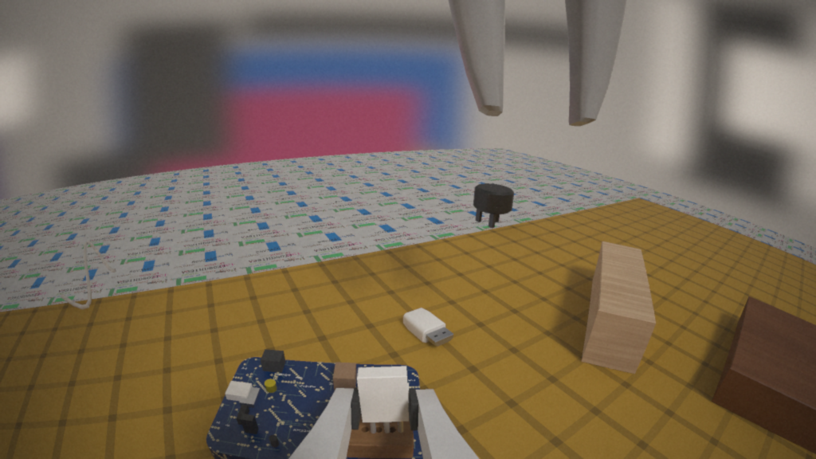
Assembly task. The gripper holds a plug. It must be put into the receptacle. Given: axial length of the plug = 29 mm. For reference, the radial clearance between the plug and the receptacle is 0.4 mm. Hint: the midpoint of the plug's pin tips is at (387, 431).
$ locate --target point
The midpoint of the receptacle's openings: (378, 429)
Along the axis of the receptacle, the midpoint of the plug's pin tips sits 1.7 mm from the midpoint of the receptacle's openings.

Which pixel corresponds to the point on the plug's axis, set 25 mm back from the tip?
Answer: (382, 380)
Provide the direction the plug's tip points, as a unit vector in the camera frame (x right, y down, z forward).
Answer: [0.03, 0.97, 0.22]
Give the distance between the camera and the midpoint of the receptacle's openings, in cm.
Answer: 14.8 cm
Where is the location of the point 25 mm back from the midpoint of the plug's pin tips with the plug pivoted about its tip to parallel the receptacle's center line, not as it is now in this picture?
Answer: (387, 385)
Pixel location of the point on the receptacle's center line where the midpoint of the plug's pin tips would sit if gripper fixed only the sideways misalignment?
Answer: (378, 426)
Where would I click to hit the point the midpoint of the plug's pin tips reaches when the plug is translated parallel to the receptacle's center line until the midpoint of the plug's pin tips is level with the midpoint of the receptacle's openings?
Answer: (387, 433)
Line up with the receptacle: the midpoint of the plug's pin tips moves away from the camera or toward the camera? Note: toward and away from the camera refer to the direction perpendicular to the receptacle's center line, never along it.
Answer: away
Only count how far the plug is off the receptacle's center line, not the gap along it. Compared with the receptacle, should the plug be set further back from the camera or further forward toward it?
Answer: Further back
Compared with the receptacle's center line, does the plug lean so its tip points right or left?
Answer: right
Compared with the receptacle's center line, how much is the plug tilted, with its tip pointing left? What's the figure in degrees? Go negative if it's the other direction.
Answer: -4
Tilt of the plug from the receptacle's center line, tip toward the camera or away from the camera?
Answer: toward
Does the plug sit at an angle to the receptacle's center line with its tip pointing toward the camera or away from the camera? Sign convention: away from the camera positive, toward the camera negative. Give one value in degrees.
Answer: -6
